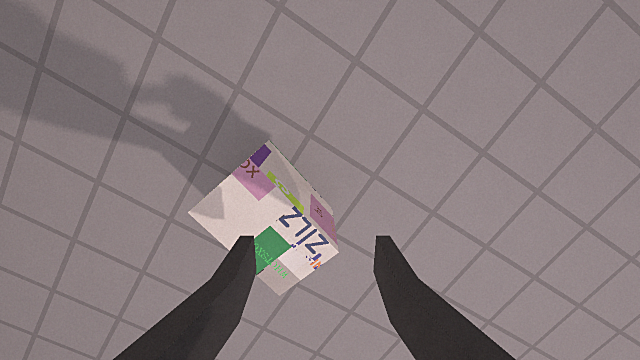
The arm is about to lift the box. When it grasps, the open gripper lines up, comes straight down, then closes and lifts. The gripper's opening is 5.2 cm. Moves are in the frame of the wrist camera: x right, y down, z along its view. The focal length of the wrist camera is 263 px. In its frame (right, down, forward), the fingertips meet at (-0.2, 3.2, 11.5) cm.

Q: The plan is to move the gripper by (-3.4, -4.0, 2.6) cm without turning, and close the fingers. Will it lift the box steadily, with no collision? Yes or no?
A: No

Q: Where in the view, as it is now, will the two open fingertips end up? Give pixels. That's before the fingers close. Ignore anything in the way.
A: (204, 165) and (301, 165)

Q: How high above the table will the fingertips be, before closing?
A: 5.7 cm

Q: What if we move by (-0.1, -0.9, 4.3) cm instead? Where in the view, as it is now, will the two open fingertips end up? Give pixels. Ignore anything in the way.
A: (271, 218) and (357, 218)

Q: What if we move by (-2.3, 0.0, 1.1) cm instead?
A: (211, 247) and (321, 247)
